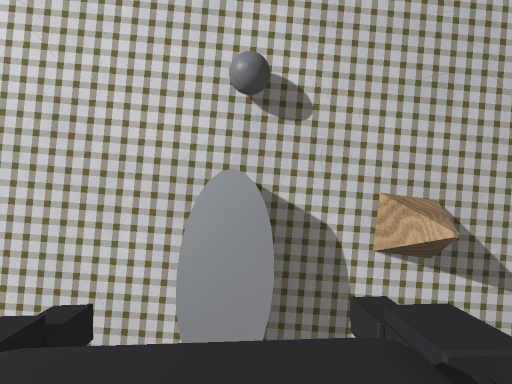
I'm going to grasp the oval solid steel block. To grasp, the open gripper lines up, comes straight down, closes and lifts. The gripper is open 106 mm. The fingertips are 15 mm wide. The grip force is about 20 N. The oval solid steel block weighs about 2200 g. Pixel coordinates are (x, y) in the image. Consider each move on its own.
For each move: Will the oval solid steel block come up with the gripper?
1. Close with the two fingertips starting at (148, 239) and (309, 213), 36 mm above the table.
No
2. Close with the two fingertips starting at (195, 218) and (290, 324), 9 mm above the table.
No
